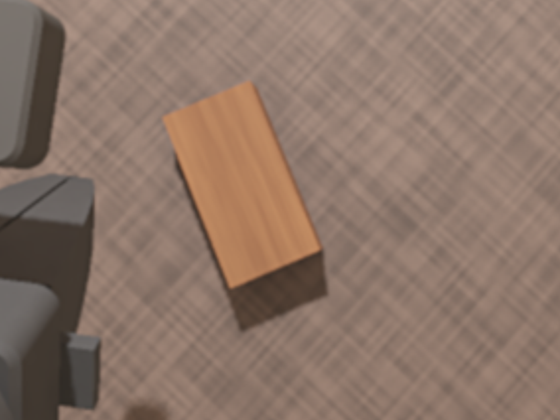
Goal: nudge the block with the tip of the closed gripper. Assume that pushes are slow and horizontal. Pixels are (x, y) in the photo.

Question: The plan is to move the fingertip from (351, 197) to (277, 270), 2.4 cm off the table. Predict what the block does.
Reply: It slides, and turns clockwise by about 30° (seen from above).
